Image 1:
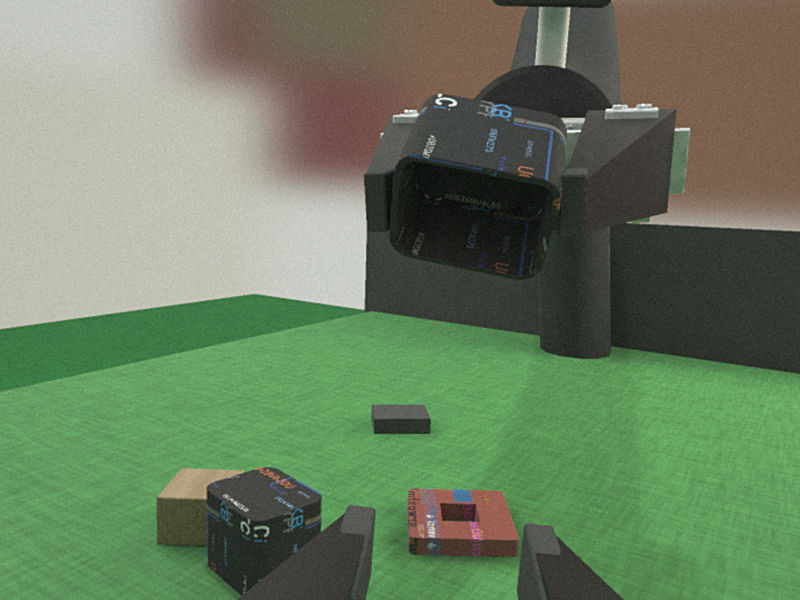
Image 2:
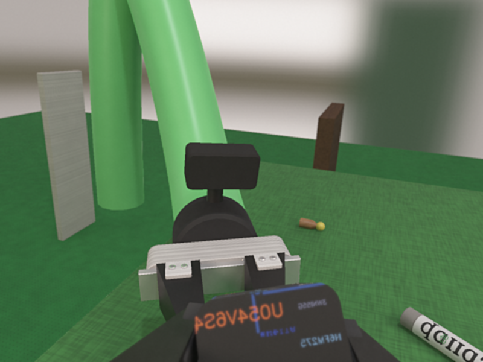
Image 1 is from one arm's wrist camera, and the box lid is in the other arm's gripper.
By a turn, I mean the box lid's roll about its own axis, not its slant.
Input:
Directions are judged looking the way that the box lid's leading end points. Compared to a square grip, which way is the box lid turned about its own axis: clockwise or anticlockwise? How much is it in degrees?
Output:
Anticlockwise, 14 deg
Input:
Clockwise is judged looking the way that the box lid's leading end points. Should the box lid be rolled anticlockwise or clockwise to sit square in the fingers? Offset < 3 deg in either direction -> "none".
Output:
Clockwise
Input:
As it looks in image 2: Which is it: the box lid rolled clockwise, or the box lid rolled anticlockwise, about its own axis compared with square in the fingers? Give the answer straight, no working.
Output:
Anticlockwise
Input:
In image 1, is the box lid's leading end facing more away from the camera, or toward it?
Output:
Toward
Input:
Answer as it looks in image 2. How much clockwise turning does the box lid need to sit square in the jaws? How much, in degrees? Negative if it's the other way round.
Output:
14
